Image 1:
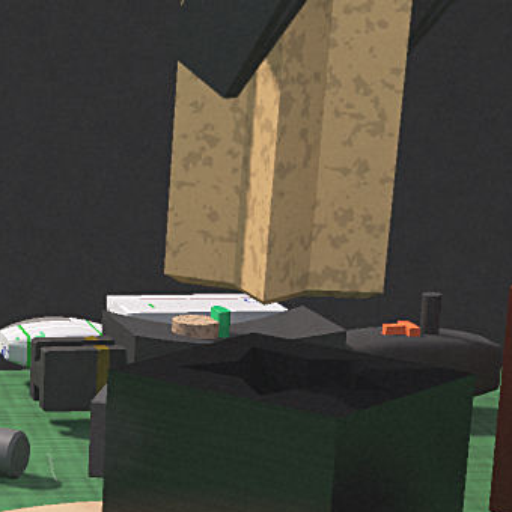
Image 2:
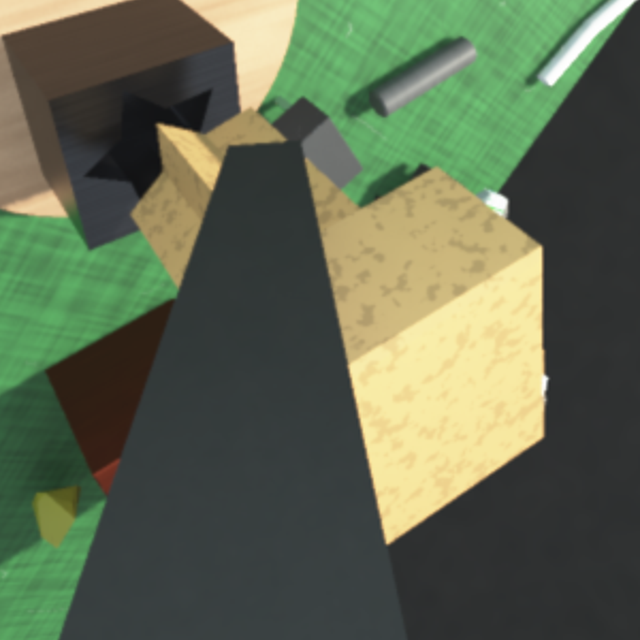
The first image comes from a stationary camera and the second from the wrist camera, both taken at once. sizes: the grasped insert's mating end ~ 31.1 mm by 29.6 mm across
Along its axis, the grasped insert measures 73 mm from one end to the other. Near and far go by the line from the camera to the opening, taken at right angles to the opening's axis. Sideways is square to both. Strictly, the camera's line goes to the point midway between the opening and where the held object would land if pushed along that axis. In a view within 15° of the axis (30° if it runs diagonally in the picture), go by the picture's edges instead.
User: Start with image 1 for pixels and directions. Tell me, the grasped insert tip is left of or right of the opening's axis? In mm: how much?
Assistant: left, 3 mm
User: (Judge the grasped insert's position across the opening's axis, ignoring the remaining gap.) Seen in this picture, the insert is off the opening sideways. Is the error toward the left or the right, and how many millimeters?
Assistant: Toward the left, 3 mm
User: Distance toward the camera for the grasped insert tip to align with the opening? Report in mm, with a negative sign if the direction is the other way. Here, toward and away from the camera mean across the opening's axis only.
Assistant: 2
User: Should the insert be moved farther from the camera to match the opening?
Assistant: No
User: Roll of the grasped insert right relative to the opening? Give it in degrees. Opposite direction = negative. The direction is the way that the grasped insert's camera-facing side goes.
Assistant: 10
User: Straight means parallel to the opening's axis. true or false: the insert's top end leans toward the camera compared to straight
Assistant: true
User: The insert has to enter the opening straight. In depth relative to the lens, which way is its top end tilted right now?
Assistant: Toward the lens
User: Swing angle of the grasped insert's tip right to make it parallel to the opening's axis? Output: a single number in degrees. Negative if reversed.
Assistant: 1
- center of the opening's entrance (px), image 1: (291, 371)
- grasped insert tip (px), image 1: (275, 283)
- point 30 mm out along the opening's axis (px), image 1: (305, 166)
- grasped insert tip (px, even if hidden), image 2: (202, 172)
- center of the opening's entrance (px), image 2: (159, 149)
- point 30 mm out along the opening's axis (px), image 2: (226, 226)
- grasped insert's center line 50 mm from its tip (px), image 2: (333, 328)
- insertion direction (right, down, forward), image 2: [-0.51, -0.50, 0.70]
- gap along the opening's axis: 13 mm
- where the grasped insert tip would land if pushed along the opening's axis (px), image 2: (176, 142)
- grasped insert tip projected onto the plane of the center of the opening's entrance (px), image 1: (269, 367)
